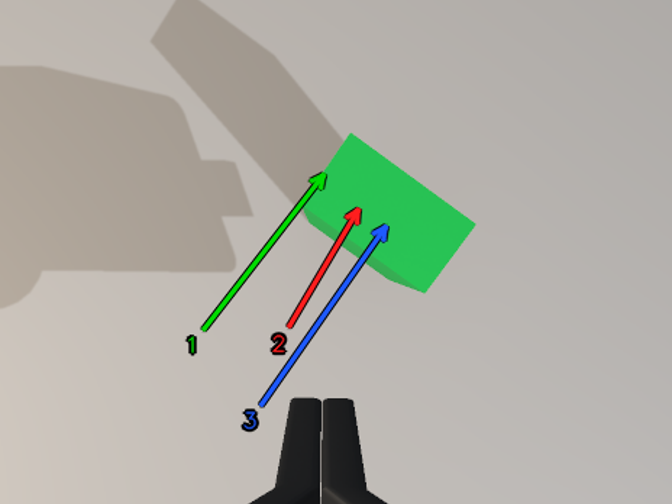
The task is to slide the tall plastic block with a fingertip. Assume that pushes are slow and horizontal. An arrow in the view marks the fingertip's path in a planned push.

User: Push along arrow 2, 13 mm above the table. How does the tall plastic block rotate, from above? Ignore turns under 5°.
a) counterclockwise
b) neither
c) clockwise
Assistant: c
